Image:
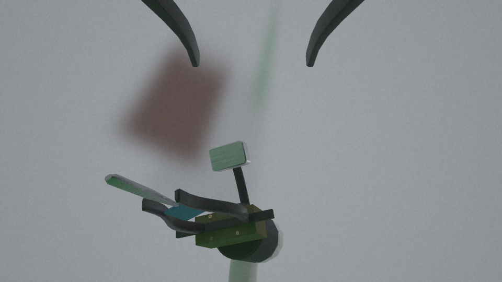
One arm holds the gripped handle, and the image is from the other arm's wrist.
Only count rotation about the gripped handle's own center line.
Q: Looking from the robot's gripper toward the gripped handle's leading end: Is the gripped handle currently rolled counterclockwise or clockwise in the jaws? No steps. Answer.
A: Clockwise

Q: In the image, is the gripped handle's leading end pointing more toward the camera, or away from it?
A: Toward

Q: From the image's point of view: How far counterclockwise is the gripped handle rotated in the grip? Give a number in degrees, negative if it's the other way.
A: 14

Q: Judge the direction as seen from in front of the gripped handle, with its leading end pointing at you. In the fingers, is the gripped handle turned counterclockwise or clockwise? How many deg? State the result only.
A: Counterclockwise, 14 degrees
